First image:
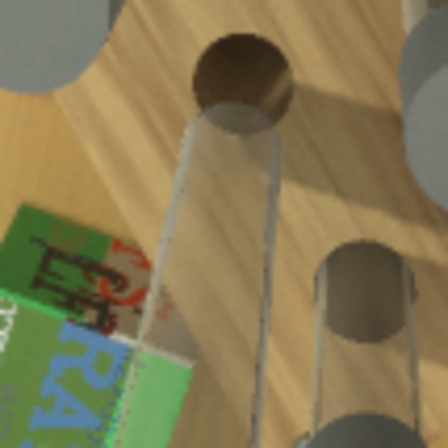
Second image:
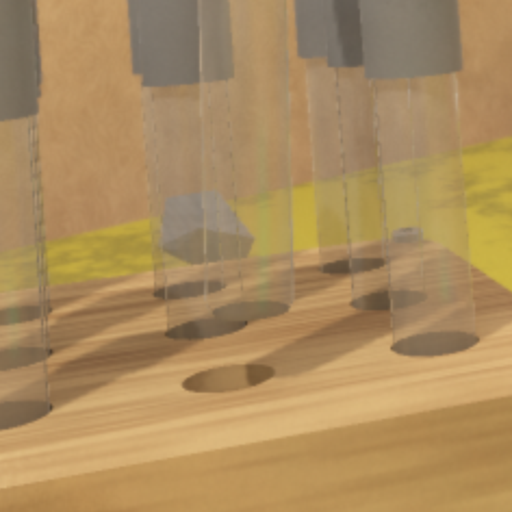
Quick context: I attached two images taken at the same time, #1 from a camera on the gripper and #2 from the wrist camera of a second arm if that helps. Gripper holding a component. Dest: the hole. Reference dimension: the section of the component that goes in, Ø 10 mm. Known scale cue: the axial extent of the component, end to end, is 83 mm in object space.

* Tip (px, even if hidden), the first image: (232, 147)
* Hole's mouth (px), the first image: (243, 83)
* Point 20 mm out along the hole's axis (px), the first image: (227, 161)
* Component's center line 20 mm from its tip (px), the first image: (217, 249)
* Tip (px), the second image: (250, 310)
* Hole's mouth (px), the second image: (228, 378)
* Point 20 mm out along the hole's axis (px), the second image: (216, 203)
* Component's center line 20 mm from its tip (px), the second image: (246, 134)
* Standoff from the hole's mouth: 7.8 mm
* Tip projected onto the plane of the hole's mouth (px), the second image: (255, 379)
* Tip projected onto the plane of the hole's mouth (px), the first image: (238, 117)
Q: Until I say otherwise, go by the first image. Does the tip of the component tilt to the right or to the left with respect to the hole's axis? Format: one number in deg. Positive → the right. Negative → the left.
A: -1.2
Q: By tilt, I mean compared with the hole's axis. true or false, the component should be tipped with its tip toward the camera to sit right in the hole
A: false
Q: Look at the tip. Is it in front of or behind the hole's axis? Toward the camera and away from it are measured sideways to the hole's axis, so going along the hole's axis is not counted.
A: Behind
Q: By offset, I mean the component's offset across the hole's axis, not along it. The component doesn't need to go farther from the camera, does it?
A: No, it doesn't.
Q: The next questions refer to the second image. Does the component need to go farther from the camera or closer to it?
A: Farther from the camera, by 1.9 mm.
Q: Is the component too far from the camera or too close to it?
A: Too close to the camera, by 1.9 mm.
